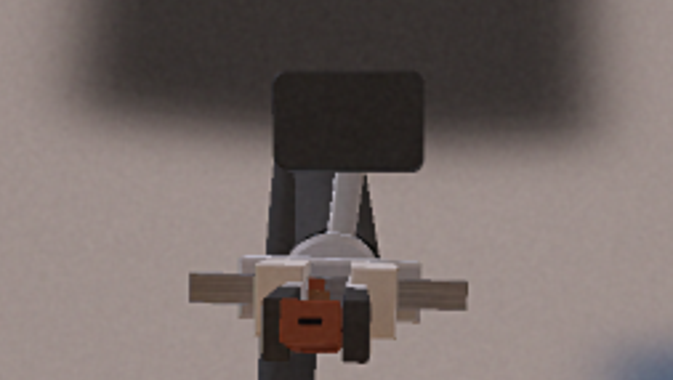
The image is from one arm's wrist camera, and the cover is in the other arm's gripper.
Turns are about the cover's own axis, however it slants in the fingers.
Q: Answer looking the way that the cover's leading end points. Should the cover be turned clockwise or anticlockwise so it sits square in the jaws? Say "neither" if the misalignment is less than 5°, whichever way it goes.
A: neither
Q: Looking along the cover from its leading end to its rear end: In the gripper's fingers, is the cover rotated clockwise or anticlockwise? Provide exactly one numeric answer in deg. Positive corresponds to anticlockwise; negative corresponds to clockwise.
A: 0.0
